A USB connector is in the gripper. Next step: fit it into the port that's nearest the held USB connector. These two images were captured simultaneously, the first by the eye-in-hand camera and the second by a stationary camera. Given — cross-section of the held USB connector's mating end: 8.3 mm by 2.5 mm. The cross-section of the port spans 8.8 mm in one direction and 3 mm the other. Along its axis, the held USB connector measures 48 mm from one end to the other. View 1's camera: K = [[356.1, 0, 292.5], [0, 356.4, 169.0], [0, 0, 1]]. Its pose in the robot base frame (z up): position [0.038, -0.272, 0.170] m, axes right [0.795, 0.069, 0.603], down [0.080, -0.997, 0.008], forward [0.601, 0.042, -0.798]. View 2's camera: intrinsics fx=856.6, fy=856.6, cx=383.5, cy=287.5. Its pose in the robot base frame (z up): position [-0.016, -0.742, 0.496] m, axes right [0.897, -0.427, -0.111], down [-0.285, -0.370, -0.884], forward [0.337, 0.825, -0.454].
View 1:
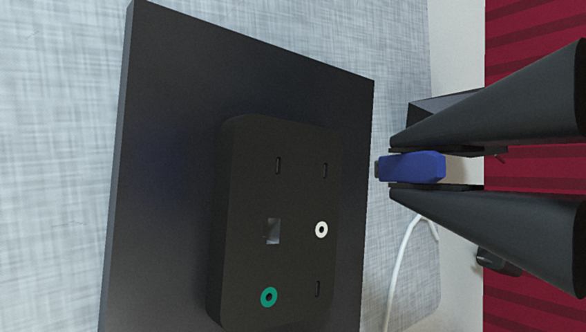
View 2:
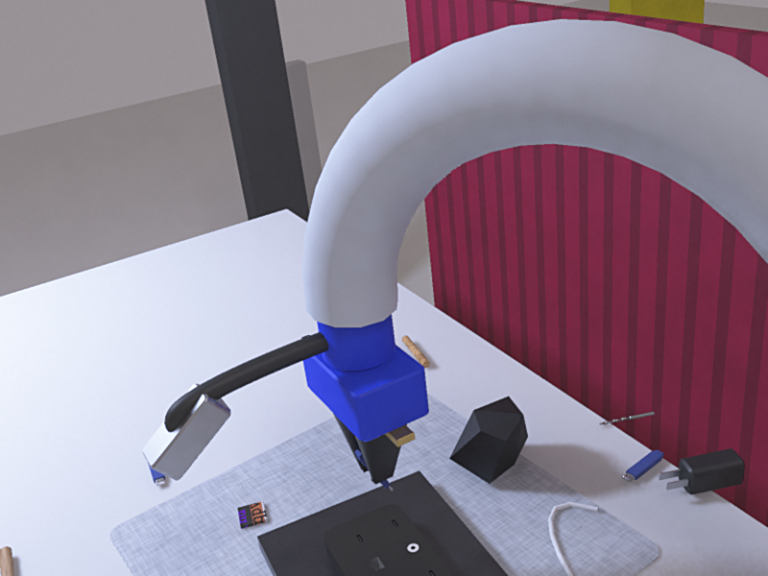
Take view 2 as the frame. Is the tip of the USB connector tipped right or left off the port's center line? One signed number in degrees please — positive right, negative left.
23.7
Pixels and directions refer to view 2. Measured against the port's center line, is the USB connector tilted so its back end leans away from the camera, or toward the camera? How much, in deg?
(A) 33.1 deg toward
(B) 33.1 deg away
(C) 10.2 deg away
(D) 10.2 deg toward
D
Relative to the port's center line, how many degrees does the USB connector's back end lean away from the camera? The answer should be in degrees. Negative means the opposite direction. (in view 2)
-10.2
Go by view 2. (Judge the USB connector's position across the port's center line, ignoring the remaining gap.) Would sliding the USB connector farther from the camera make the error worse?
Yes
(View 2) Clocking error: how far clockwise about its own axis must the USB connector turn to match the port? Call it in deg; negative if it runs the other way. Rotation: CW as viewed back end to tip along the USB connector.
4.6
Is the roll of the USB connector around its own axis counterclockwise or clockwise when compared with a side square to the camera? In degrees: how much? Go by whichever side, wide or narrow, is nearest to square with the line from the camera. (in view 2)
Unclear from this view: probably between 7.0 deg clockwise and 25.0 deg counterclockwise. A closer look or another angle would help.
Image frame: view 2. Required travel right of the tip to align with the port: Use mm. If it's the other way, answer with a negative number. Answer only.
0
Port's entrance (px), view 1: (325, 170)
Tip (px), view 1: (376, 169)
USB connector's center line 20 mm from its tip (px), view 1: (398, 168)
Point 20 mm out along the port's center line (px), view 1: (353, 171)
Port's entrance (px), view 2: (395, 523)
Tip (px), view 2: (389, 488)
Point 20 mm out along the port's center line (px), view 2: (392, 503)
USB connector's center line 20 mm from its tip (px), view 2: (376, 474)
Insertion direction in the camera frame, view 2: [0.11, 0.88, 0.45]
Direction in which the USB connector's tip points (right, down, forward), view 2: [0.48, 0.67, 0.56]
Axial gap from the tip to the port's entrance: 34 mm
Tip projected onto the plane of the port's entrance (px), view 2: (394, 522)
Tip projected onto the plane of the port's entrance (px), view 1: (325, 168)
